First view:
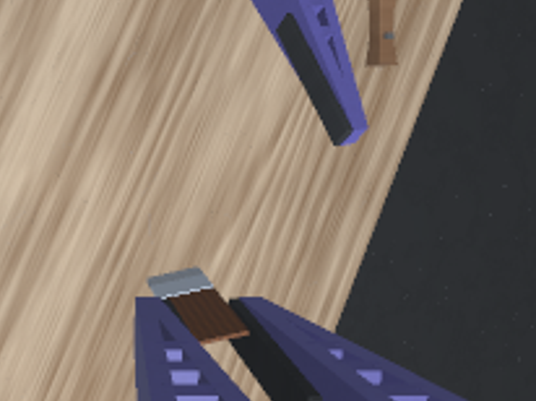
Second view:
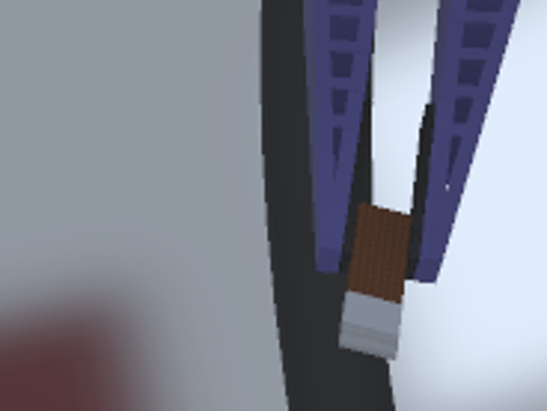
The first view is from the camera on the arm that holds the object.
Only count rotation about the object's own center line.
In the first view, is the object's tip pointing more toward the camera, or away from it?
Away

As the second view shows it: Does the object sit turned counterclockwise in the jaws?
No

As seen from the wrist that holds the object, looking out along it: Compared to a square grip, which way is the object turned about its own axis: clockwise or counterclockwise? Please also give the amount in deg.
13.8° counterclockwise
